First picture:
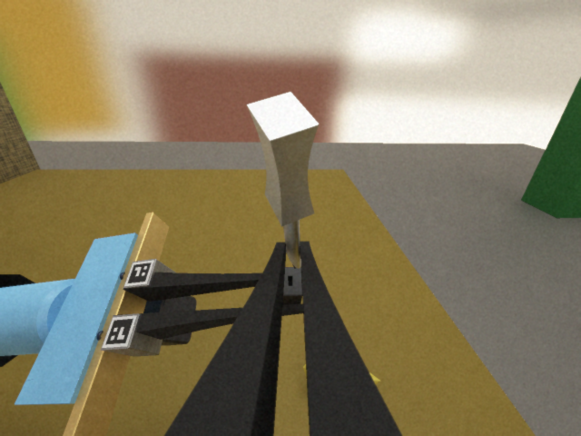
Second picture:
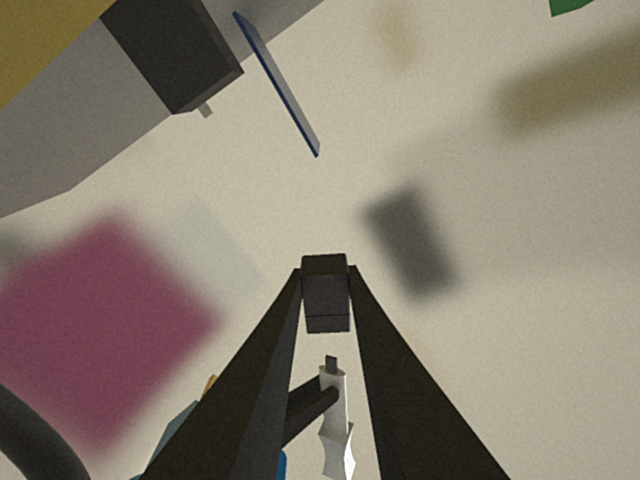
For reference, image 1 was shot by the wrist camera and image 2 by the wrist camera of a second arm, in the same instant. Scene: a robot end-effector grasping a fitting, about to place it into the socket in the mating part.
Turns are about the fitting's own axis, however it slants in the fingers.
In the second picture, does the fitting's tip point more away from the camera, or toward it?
toward
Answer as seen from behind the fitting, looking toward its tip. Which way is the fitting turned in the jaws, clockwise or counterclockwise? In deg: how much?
23.3° counterclockwise
